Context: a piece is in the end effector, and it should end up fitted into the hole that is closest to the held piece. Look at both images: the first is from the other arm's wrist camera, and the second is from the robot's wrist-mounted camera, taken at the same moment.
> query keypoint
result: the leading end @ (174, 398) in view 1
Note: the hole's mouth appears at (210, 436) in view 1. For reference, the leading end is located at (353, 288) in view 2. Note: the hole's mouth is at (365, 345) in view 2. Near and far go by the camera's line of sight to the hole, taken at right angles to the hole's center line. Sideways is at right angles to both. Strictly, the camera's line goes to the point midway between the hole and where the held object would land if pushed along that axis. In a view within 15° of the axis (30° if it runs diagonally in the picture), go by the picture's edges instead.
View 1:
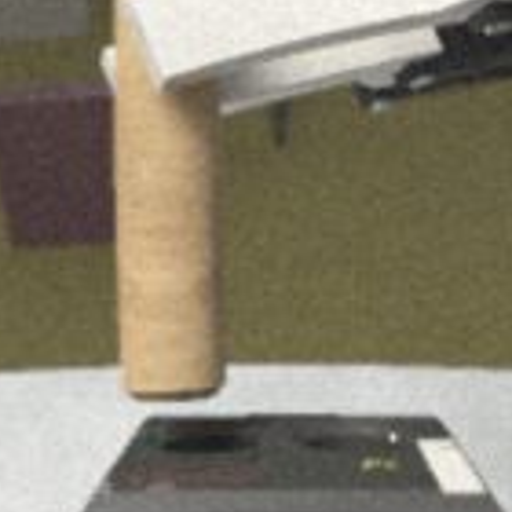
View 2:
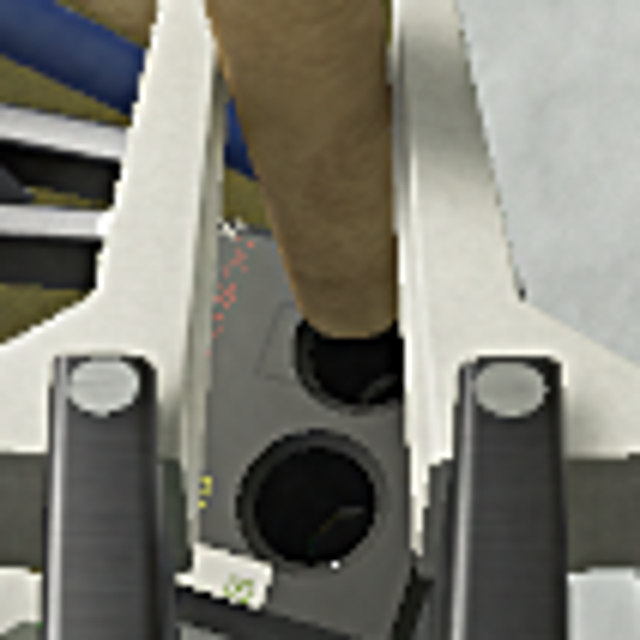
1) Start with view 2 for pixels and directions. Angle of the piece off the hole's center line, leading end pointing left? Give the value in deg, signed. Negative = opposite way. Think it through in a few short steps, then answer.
Leading end at (353, 288)
50 mm back along its center line: (308, 75)
If it were straight, that would be at (252, 69)
The difference has a component of 47.6 px right
At about 10.81 px/mm, that's 47.6 / 10.81 = 4.4 mm
Its back end leans asin(4.4 / 50) = 5° that way, so its leading end points left
Answer: 5

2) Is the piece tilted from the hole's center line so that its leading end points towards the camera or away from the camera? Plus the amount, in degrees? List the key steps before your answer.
If it were straight, the piece would be seen about 27° from end-on
It's seen about 23° from end-on
Its back end leans 27 - 23 = 4° towards the camera, so its leading end points away from the camera
Answer: 4° away

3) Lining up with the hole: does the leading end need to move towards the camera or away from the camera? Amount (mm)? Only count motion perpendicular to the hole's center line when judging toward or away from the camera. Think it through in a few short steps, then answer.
View 2: leading end at (353, 288), hole at (365, 345)
View 1: leading end at (174, 398), hole at (210, 436)
Let g be the gap along the axis, d the offset away from view 2's camera, and s the offset to the right in view 2
s ≈ 1.7 mm
In view 2 it looks 7.0 mm out along the axis: 0.41 g + 0.91 d - 0.01 s = 7.0
In view 1 it looks 5.7 mm out along the axis: 0.97 g - 0.15 d + 0.21 s = 5.7
Solving: g = 6.3 mm, d = 4.9 mm
Answer: 4.9 mm towards
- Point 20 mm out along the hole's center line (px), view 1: (206, 301)
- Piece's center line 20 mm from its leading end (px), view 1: (170, 259)
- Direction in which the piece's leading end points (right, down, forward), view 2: [0.12, 0.56, 0.82]
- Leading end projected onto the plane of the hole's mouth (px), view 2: (363, 308)
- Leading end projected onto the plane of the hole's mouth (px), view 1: (176, 440)
